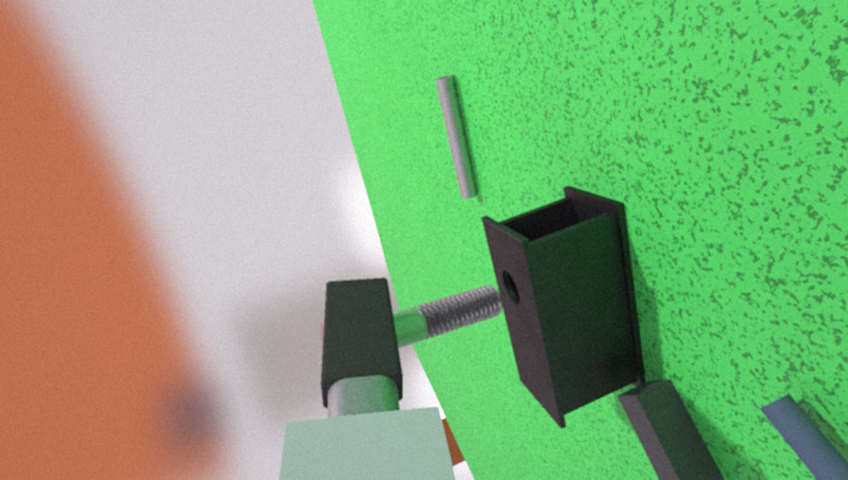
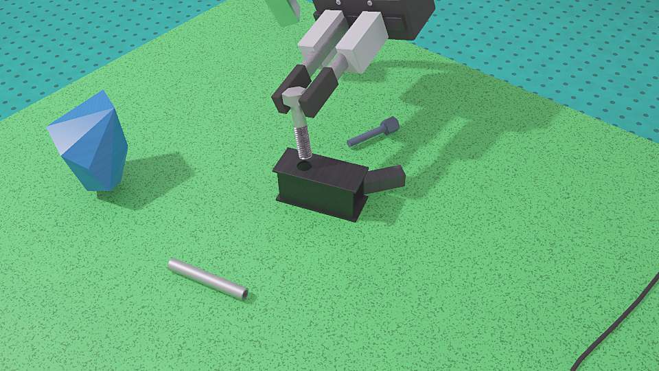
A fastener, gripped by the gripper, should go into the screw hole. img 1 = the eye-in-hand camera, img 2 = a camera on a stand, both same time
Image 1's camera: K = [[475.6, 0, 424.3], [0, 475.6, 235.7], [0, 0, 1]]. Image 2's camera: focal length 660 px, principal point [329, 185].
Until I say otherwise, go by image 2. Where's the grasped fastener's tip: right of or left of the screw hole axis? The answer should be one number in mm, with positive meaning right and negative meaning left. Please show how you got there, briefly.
Tip at [305, 156], screw hole at [304, 165]
Gap along the axis ≈ 8.7 mm
Pushed straight in, it lands at [306, 163]
Its miss has a component of 2.0 px right
Scale that way ≈ 1.13 px/mm
Offset = 2.0 / 1.13 = 1.8 mm
Answer: 1.8
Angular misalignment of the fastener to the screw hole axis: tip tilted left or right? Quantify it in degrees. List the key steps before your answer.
Tip at [305, 156]
50 mm back along its center line: [296, 103]
If it were straight, that would be at [302, 110]
The difference has a component of 5.4 px left
At about 1.21 px/mm, that's 5.4 / 1.21 = 4.5 mm
Its rear end leans asin(4.5 / 50) = 5° that way, so its tip points right
Answer: right, 5°
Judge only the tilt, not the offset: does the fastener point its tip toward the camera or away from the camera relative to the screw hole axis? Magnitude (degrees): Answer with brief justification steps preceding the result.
Tip at [305, 156]
50 mm back along its center line: [296, 103]
If it were straight, that would be at [302, 110]
The difference has a component of 9.8 px away from the camera
At about 0.73 px/mm, that's 9.8 / 0.73 = 13.4 mm
Its rear end leans asin(13.4 / 50) = 16° that way, so its tip points toward the camera
Answer: toward, 16°
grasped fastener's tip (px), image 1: [493, 300]
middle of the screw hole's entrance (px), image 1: [510, 287]
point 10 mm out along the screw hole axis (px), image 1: [486, 297]
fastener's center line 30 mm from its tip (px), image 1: [419, 323]
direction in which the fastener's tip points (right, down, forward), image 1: [0.88, -0.20, 0.43]
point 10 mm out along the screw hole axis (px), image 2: [303, 157]
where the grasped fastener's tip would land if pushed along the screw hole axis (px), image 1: [514, 291]
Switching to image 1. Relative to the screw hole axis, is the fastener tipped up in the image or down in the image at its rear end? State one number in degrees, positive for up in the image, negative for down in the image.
4
